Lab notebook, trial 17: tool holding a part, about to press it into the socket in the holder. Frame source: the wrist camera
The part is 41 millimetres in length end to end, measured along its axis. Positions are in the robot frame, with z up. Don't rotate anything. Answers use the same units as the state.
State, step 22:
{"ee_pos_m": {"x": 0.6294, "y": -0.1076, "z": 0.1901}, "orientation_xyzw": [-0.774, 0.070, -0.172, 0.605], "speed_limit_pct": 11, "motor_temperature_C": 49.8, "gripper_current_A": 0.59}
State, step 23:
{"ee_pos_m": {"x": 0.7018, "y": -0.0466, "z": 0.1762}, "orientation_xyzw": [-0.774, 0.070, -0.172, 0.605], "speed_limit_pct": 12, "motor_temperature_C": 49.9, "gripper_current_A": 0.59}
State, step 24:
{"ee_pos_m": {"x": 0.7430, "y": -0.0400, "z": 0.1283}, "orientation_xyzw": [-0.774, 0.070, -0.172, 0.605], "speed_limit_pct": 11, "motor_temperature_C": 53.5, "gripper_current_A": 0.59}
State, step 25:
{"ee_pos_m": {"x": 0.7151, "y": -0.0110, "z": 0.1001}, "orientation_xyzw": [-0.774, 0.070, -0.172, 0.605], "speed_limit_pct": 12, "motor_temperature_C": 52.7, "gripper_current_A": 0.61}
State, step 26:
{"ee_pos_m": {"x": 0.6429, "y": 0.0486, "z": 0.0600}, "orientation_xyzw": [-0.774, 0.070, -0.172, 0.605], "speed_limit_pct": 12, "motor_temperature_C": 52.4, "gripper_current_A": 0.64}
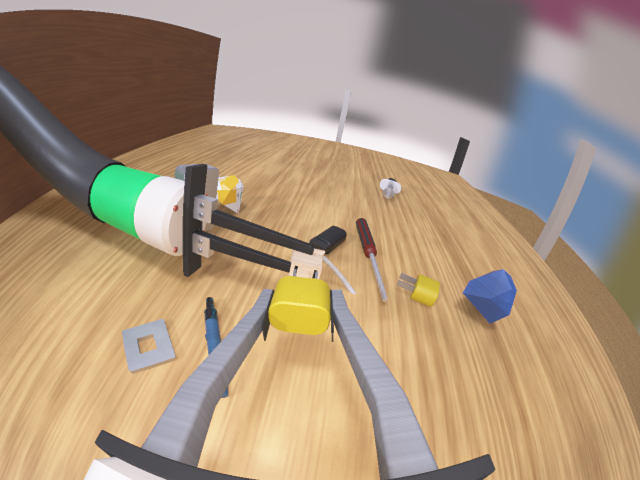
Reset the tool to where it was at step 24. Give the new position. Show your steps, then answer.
Now at {"x": 0.6429, "y": 0.0486, "z": 0.0600}
Move by {"x": 0.1001, "y": -0.0886, "z": 0.0683}
x: 0.6429 + 0.1001 = 0.7430
y: 0.0486 - 0.0886 = -0.0400
z: 0.0600 + 0.0683 = 0.1283
So: {"x": 0.7430, "y": -0.0400, "z": 0.1283}
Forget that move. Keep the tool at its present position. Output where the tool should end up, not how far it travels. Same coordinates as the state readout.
{"x": 0.6429, "y": 0.0486, "z": 0.0600}
